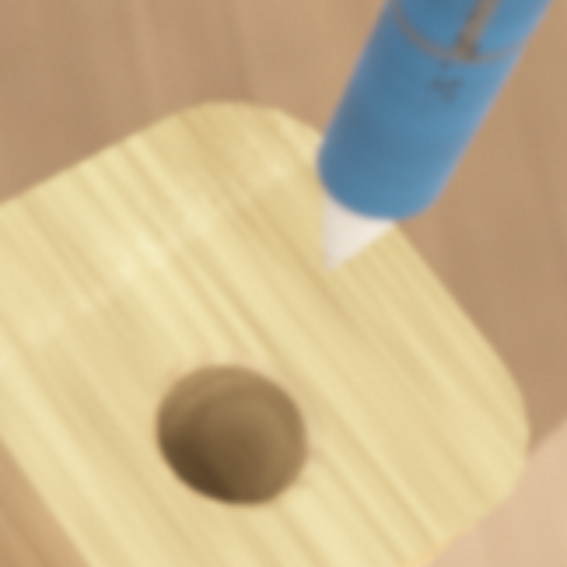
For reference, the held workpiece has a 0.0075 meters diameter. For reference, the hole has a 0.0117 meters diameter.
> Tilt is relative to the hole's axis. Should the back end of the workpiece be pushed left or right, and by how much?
Right, 7°

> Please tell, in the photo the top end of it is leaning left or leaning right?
left

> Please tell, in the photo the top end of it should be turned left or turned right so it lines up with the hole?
right

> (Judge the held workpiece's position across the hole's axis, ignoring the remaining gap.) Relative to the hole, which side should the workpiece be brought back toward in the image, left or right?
Right

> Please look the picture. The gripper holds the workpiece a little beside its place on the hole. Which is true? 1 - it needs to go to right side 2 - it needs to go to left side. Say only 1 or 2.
1

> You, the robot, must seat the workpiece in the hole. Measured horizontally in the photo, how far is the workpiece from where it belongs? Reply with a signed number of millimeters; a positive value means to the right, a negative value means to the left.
-3.4 mm
